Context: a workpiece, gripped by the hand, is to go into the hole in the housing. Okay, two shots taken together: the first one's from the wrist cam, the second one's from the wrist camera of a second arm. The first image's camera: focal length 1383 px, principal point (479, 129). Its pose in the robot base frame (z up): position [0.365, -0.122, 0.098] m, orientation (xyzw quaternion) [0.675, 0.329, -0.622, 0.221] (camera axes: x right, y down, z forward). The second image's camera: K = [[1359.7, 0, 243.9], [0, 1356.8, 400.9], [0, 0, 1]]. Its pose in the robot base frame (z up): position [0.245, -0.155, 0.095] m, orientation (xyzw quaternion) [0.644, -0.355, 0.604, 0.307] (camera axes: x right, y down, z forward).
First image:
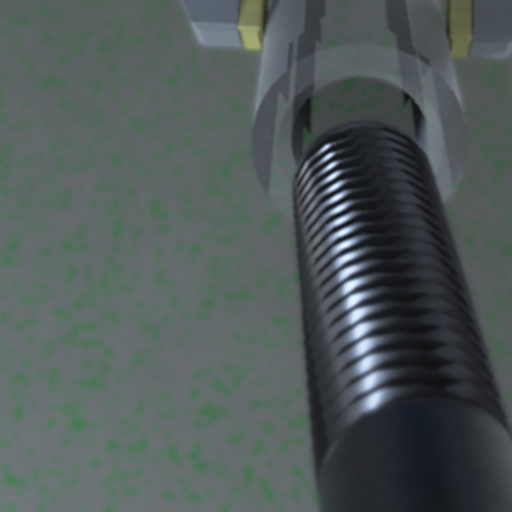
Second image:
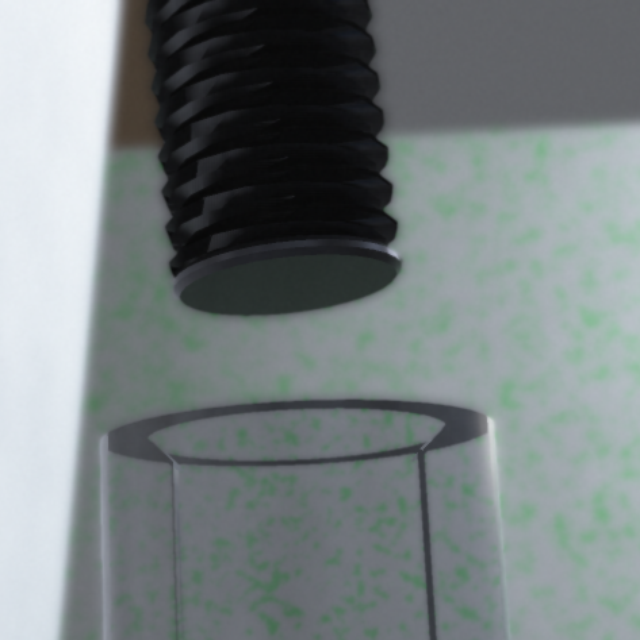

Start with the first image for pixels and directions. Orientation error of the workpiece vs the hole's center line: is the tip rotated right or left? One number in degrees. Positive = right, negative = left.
-3.5
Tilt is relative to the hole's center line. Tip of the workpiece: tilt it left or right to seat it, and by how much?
Right by 3.5°
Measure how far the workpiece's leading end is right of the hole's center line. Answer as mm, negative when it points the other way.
0
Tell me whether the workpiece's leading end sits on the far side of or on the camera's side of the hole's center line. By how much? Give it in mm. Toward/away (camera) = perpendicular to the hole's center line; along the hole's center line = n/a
0 mm
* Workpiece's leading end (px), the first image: (362, 182)
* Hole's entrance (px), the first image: (360, 145)
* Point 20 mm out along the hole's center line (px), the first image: (365, 252)
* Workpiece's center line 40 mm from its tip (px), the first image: (419, 478)
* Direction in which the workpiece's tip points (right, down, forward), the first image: [-0.16, -0.39, 0.91]
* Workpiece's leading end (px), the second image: (288, 288)
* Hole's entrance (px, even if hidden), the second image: (296, 437)
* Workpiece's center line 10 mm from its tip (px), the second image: (267, 100)
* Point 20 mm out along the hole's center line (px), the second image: (278, 55)
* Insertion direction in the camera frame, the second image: [0.04, 0.98, -0.19]
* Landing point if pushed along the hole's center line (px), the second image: (295, 437)
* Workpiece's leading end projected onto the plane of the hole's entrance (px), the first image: (361, 146)
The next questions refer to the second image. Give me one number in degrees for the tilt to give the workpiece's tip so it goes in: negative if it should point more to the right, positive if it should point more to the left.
+3.5°
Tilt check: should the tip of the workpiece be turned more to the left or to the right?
left
